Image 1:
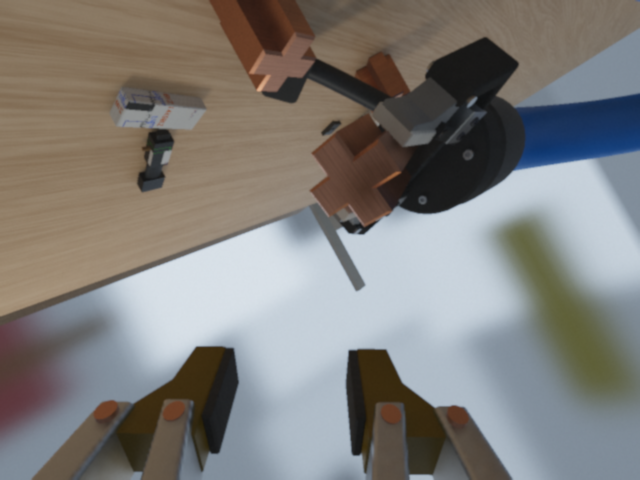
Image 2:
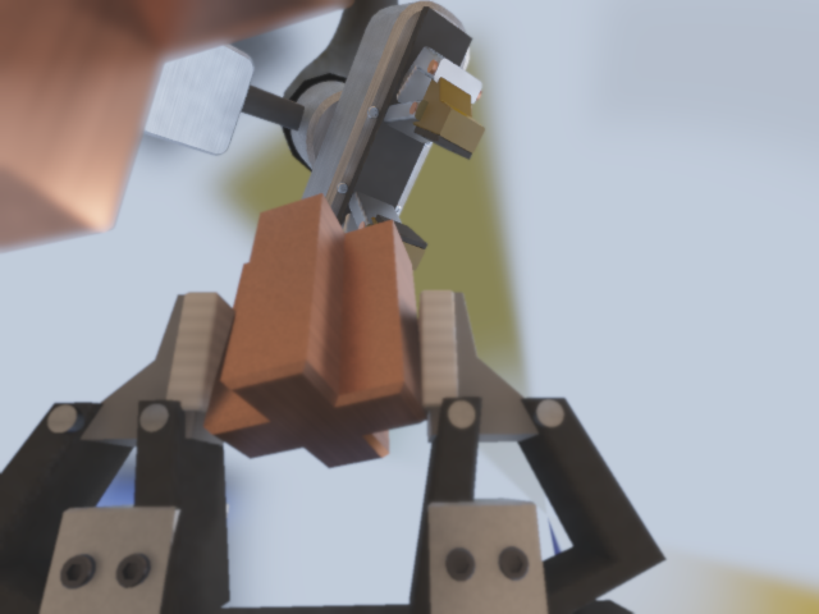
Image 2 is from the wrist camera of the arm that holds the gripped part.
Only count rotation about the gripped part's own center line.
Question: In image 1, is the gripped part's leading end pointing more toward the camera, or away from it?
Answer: toward
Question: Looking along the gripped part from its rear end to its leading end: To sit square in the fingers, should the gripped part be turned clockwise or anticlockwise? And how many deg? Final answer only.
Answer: clockwise, 17.7°
